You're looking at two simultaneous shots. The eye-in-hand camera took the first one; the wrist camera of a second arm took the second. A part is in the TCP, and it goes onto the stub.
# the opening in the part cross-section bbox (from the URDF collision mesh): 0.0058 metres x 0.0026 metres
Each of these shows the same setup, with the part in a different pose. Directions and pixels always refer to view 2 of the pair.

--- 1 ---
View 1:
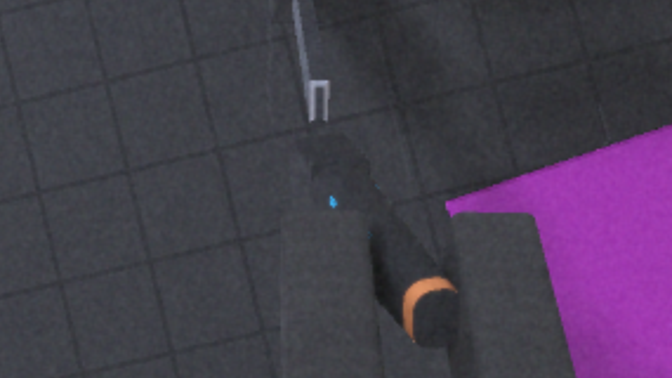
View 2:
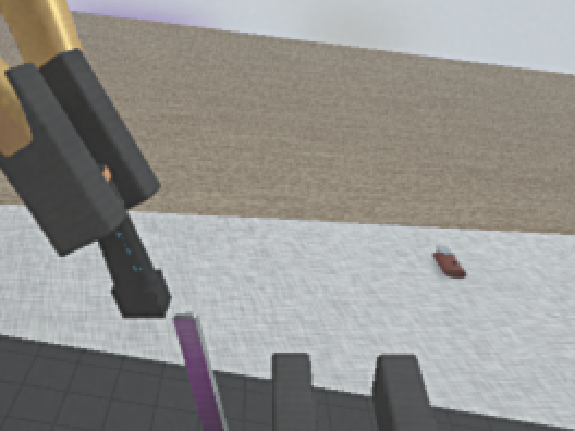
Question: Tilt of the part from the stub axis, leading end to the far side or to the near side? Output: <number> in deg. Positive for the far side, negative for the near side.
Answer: 14

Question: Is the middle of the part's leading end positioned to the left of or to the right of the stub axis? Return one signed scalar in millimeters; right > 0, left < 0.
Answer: -7.5

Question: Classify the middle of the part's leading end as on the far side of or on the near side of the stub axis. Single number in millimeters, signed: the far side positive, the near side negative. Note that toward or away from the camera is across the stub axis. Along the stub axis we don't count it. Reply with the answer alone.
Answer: 4.3

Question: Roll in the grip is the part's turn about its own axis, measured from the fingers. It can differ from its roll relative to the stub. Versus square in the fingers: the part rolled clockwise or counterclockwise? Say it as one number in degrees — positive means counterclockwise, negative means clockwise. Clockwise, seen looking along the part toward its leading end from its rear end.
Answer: 3

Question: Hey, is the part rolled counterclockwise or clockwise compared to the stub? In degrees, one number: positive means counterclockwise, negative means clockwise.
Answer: 2

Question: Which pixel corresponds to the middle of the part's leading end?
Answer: [147, 308]

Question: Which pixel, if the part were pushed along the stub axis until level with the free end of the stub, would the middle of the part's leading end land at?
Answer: [149, 314]

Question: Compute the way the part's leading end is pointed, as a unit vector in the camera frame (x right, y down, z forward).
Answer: [0.24, 0.75, 0.62]

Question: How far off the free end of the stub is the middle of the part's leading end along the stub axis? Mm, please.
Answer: 1.6 mm

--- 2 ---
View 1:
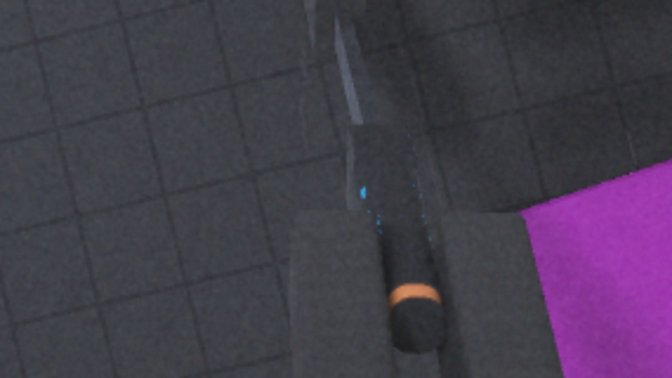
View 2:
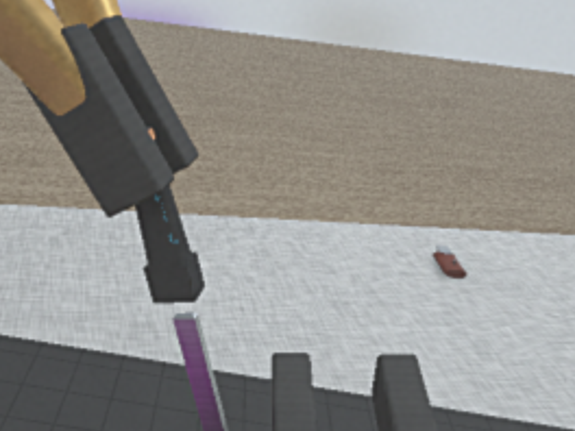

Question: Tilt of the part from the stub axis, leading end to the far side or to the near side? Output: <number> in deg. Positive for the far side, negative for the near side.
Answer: 0

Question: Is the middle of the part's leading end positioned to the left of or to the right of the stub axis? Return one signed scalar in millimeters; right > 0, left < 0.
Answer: 0.0

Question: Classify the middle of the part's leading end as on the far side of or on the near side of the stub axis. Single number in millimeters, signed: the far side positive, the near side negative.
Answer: 0.0

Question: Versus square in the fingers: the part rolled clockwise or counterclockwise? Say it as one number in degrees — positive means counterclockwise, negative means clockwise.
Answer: 0

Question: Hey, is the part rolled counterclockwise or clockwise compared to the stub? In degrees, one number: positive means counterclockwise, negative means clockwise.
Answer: 0

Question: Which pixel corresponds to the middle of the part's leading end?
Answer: [179, 295]

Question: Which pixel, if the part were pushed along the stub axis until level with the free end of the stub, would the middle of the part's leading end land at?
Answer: [184, 314]

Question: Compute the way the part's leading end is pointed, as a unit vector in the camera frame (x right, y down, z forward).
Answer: [0.22, 0.89, 0.41]

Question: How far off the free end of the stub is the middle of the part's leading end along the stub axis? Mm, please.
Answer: 4.6 mm

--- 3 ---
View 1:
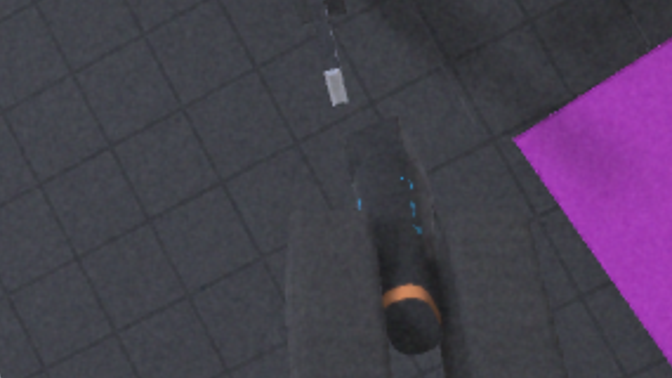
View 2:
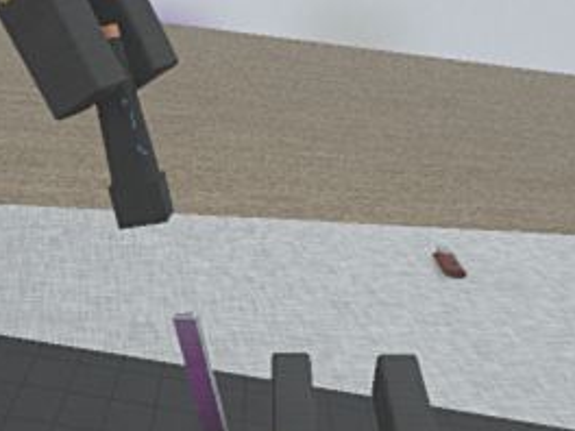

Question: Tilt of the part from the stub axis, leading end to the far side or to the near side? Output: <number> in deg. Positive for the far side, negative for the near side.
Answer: -3

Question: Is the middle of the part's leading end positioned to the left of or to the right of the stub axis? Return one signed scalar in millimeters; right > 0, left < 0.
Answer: -2.4

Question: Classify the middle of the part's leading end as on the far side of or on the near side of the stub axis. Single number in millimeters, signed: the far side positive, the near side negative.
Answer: -3.4

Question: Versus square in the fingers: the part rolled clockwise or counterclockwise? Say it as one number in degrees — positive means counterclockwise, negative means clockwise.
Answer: 26

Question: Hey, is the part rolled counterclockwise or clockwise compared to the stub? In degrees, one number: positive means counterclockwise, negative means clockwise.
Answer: 11

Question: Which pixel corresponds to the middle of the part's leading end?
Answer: [147, 221]

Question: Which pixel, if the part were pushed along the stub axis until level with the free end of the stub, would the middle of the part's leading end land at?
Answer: [175, 324]

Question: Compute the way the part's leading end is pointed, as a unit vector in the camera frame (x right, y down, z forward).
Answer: [0.20, 0.91, 0.37]

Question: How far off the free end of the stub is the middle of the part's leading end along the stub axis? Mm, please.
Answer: 24.0 mm

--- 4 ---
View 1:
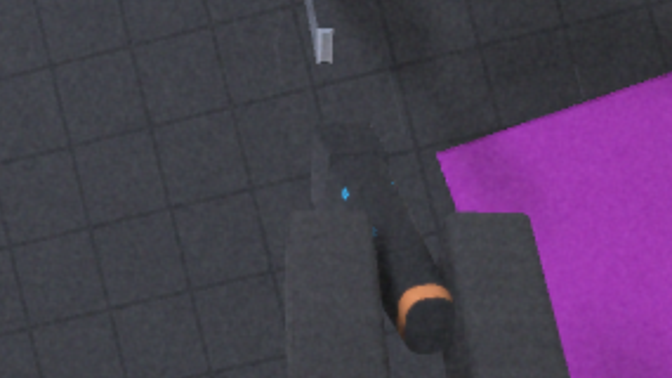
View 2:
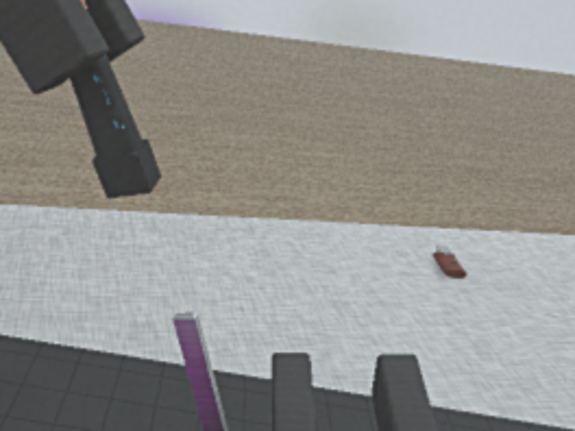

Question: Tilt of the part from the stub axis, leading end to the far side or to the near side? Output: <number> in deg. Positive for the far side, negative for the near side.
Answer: 8

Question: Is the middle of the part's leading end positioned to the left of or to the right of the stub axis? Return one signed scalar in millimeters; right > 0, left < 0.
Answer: -3.1

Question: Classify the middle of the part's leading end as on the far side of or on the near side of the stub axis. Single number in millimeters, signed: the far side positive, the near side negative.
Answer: 2.0

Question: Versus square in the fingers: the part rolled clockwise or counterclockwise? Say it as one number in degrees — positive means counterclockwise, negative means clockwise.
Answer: 0

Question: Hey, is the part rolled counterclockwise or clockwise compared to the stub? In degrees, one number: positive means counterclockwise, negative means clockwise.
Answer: 0

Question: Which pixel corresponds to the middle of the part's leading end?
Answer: [134, 188]

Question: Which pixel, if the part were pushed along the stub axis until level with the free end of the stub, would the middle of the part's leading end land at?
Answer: [169, 313]

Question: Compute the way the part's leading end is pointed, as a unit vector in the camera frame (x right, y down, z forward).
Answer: [0.27, 0.80, 0.53]

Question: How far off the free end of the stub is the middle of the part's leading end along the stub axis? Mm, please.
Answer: 29.6 mm

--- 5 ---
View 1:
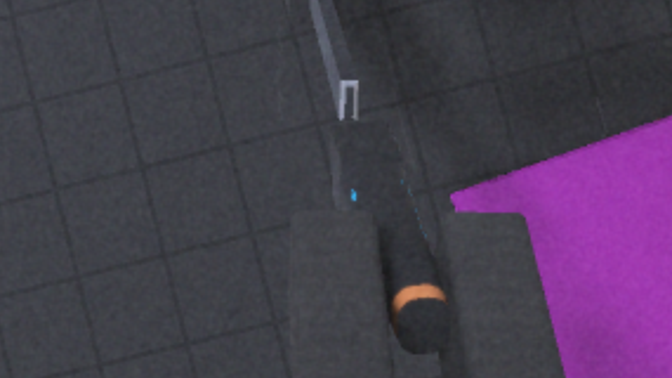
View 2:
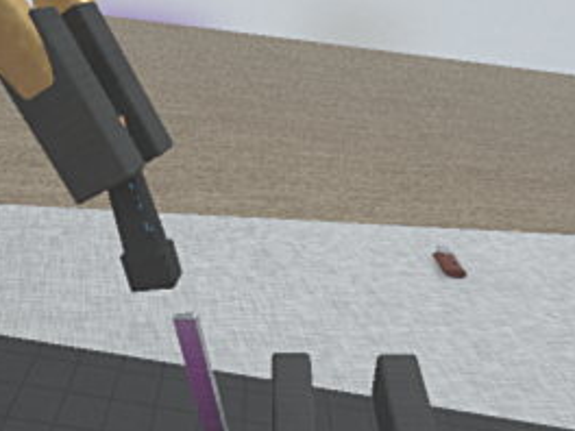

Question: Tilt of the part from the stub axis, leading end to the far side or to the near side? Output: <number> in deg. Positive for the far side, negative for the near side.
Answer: 2

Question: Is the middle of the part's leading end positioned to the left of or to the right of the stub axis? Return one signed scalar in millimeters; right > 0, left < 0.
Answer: -3.9

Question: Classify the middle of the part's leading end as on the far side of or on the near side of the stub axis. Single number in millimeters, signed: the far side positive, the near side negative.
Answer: 1.6

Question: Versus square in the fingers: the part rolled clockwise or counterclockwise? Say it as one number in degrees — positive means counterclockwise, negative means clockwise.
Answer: 4

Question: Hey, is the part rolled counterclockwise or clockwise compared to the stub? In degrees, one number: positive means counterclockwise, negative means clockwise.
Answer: 4

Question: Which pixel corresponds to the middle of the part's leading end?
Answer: [157, 283]

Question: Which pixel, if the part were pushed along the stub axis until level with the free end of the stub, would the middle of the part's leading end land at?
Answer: [166, 315]

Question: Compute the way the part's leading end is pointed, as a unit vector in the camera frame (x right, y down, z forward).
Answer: [0.24, 0.86, 0.45]

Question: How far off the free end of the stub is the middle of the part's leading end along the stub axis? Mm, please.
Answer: 8.2 mm
